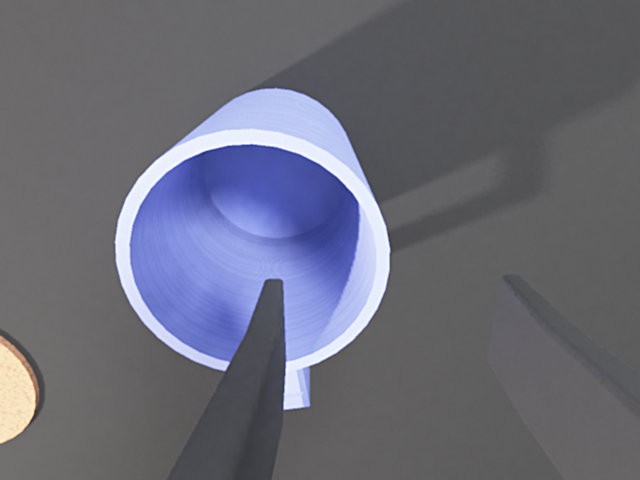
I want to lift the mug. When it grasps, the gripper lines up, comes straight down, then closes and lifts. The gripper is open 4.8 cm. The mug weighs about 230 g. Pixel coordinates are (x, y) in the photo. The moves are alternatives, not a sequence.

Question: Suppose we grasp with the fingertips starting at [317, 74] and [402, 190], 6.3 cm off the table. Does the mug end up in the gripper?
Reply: No

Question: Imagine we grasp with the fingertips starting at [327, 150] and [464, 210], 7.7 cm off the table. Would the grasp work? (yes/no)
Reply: no

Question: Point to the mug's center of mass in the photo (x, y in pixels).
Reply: [272, 215]

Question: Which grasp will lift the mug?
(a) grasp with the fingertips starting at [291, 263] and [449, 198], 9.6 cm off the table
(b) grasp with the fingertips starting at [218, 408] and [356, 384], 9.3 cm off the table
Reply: (a)

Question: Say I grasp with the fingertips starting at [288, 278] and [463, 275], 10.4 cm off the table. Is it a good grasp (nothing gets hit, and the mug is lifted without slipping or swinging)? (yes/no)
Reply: no

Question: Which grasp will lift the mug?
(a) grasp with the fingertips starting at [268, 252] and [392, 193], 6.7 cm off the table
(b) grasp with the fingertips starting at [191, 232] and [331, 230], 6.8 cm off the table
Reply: (a)
